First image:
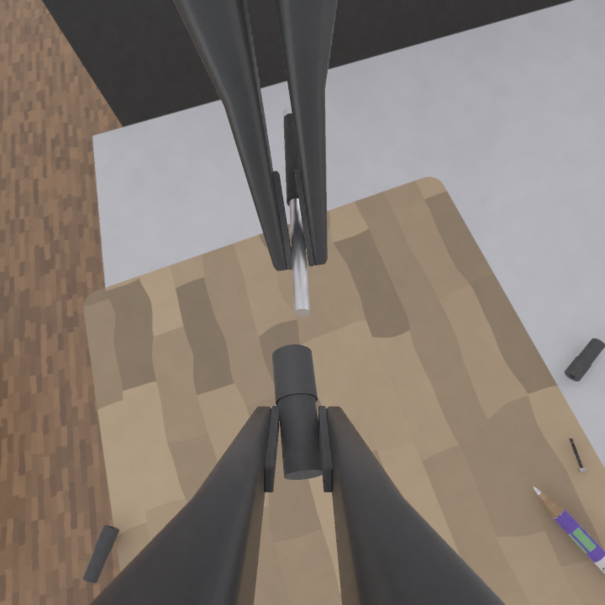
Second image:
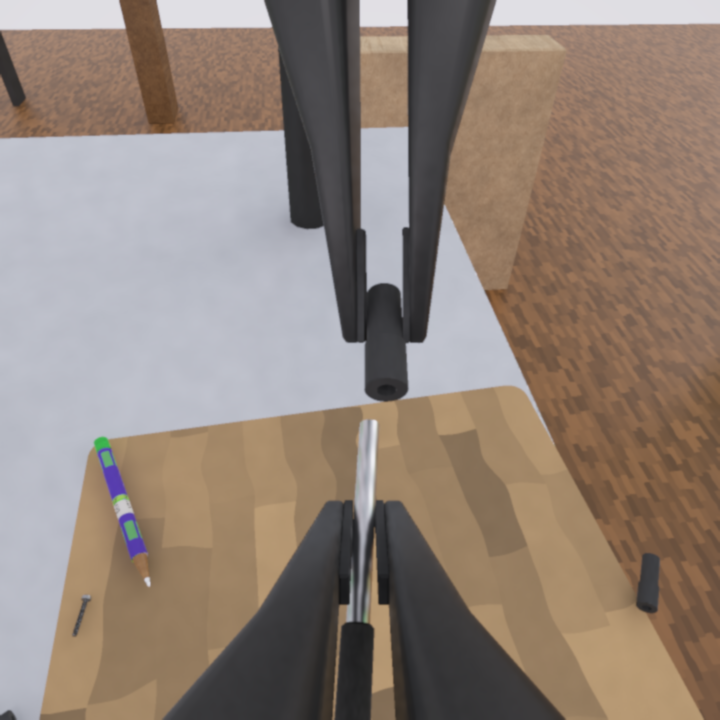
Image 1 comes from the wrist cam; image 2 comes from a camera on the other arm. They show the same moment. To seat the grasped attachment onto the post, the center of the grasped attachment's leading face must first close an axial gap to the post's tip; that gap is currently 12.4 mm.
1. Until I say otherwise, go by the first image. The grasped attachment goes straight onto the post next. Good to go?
No. Swing the grasped attachment's back end 3 degrees to the left, pivoting on its leading end. Move the grasped attachment 4 mm to the right and 3 mm toward the viewer. Then push it straight on.
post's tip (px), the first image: (301, 312)
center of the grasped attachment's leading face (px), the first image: (291, 353)
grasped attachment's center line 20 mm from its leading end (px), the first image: (298, 417)
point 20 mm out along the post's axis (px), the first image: (305, 371)
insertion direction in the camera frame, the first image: [-0.05, -0.84, 0.54]
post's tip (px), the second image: (369, 424)
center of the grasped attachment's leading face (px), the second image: (386, 390)
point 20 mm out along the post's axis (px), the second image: (373, 361)
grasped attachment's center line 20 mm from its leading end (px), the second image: (384, 333)
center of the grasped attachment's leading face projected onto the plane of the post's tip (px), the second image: (384, 430)
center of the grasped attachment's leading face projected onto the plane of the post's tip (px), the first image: (290, 318)
